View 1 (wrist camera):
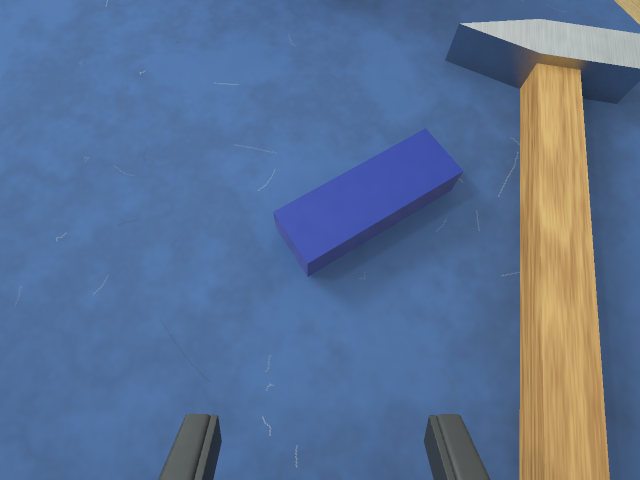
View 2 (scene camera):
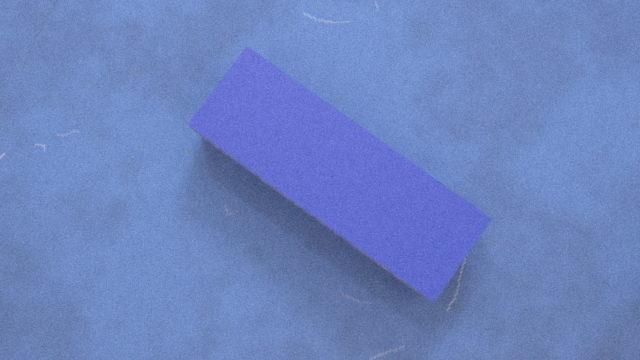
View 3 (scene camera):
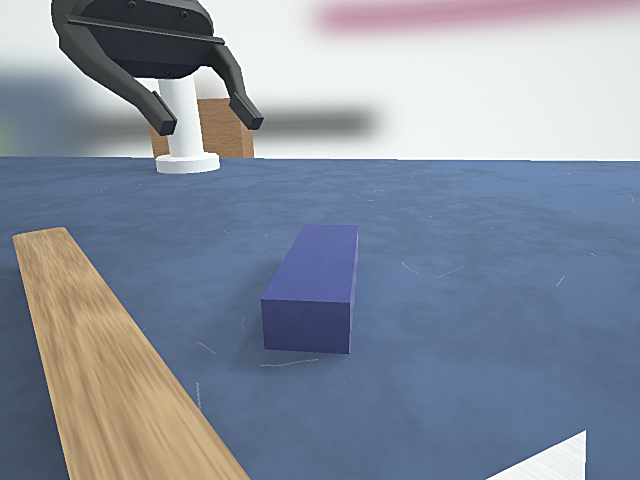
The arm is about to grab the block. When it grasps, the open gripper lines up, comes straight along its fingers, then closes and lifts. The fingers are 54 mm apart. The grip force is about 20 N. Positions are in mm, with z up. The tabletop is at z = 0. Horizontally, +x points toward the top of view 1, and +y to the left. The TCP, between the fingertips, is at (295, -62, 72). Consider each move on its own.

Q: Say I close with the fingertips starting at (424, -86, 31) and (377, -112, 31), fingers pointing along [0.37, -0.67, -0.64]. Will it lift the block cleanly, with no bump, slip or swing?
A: No

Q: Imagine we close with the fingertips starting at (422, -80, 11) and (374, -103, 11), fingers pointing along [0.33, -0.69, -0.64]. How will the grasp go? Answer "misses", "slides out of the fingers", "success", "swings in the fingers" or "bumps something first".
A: success

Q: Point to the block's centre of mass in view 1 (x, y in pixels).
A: (368, 200)

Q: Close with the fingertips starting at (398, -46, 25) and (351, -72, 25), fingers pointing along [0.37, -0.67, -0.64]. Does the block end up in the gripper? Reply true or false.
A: false

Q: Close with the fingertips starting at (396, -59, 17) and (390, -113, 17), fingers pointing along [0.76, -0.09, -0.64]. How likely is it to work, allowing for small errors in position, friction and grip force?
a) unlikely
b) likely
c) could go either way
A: a

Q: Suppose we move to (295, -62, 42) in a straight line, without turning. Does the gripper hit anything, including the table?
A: No

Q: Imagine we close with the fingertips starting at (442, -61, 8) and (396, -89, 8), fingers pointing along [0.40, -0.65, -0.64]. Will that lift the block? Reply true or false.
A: false

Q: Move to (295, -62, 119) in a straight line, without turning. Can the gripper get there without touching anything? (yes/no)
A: yes

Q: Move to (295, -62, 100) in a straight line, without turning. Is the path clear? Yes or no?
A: Yes

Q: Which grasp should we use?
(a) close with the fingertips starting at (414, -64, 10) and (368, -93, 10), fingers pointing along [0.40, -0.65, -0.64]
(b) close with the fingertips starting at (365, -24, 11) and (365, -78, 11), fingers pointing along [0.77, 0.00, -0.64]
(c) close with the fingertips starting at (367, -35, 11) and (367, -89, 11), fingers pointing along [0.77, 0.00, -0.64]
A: (a)
